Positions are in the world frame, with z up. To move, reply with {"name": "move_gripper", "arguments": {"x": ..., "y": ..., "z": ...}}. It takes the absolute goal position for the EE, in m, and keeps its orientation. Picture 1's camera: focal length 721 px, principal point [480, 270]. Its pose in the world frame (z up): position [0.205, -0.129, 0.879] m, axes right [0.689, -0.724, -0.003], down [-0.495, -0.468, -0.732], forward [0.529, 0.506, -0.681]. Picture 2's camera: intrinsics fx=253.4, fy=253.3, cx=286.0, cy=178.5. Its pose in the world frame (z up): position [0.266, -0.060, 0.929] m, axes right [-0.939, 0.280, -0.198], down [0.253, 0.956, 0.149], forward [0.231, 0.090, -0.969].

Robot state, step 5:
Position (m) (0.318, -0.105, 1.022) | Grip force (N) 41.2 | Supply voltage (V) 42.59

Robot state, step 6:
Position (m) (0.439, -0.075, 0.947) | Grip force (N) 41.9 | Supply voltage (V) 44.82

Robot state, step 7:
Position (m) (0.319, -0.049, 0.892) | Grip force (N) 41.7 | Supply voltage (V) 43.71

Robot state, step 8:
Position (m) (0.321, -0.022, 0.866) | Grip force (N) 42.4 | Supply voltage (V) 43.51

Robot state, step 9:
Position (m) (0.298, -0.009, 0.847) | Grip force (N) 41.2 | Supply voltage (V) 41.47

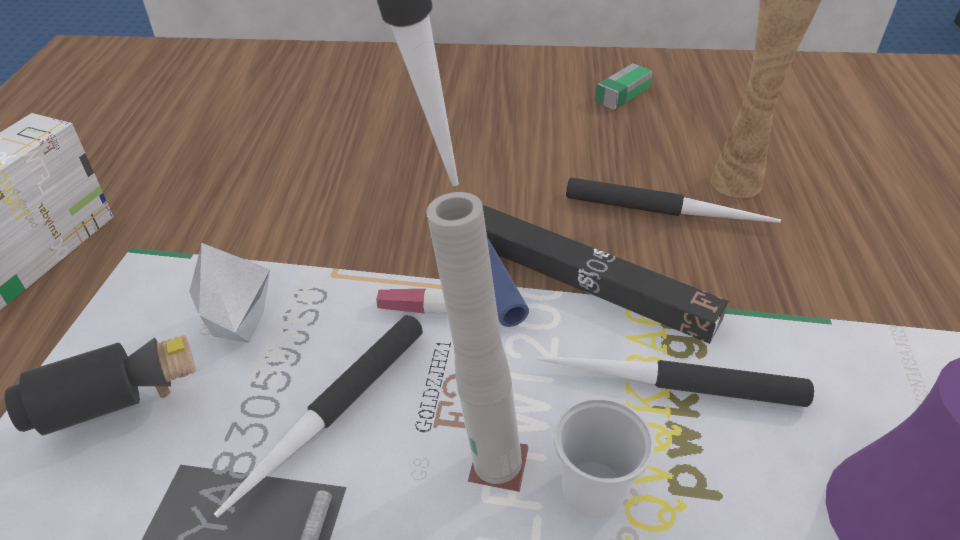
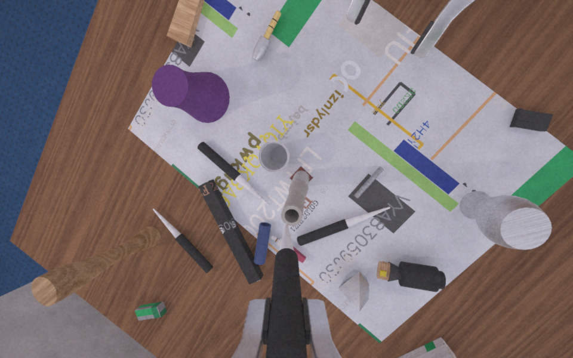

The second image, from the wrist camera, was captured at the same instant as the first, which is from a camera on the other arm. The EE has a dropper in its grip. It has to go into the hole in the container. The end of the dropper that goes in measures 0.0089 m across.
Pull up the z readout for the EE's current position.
0.847
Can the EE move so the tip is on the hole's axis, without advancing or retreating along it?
{"name": "move_gripper", "arguments": {"x": 0.294, "y": -0.012, "z": 0.847}}
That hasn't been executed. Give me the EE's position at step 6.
(0.439, -0.075, 0.947)
